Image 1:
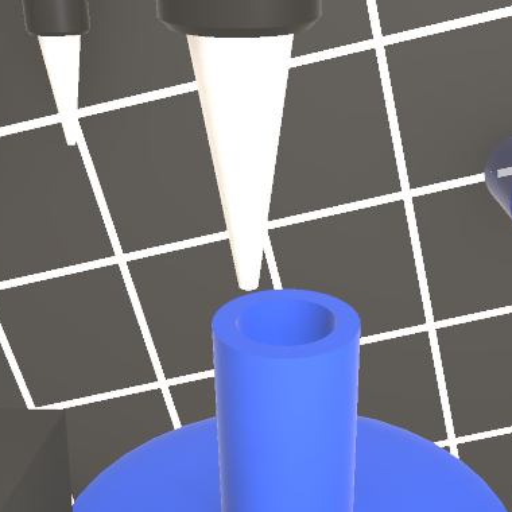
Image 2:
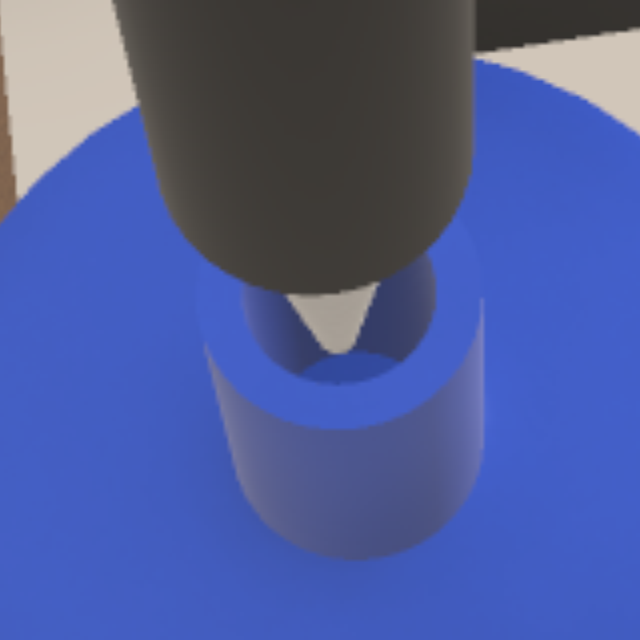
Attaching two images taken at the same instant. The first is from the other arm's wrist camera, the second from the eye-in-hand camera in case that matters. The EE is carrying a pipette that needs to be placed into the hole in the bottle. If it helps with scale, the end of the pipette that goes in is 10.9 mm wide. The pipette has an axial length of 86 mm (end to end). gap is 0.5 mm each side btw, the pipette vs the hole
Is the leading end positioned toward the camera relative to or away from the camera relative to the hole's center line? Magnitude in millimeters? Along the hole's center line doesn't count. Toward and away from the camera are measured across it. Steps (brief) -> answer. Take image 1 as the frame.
Image 1: leading end at (248,286), hole at (286,321)
Image 2: leading end at (337,336), hole at (339,292)
Let g be the gap along the axis, d the offset away from image 1's camera, and s the offset to the right in image 1
s ≈ -4.3 mm
In image 1 it looks 4.1 mm out along the axis: 0.88 g + 0.47 d + 0.01 s = 4.1
In image 2 it looks -0.4 mm across the axis (right is positive): -1.0 d - 0.01 s = -0.4
Solving: g = 4.5 mm, d = 0.4 mm
Answer: Away, 0.4 mm

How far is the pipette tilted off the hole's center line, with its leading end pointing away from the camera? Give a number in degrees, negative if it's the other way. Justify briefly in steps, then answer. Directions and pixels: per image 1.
If it were straight, the pipette would be seen about 65° from end-on
It's seen about 64° from end-on
Its rear end leans 65 - 64 = 1° toward the camera, so its leading end points away from the camera
Answer: +1

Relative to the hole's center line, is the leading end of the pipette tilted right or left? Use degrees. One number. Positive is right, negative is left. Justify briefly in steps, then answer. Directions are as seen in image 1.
Leading end at (248,286)
20 mm back along its center line: (242,113)
If it were straight, that would be at (243,112)
The difference has a component of 0.6 px left
At about 9.61 px/mm, that's 0.6 / 9.61 = 0.1 mm
Its rear end leans asin(0.1 / 20) = 0° that way
Answer: 0
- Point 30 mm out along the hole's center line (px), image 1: (284,58)
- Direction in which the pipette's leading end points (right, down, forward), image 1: [-0.01, 0.88, 0.47]
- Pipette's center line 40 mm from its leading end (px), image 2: (303,63)
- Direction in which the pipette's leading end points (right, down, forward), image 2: [0.02, 0.41, 0.91]
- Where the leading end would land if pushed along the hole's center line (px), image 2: (340,360)
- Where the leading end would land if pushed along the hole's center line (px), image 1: (249,320)
